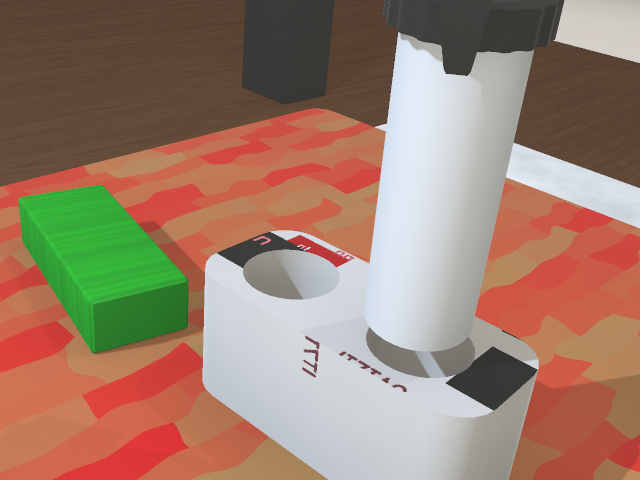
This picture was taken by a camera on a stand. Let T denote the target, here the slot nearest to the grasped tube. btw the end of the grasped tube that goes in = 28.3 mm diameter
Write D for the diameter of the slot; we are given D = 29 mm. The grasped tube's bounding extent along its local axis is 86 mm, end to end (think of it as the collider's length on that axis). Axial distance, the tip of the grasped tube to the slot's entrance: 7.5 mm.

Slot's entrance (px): (420, 343)
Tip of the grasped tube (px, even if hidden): (417, 318)
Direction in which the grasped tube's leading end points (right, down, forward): [-0.07, 0.84, 0.54]
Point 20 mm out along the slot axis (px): (432, 278)
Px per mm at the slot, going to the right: 3.8
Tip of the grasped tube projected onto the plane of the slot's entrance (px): (413, 341)
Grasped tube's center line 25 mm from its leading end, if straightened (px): (432, 233)

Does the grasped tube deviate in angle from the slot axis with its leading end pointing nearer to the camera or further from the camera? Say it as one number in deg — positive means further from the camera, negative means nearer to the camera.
6

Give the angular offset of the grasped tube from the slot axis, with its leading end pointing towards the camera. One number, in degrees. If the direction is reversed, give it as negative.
-6
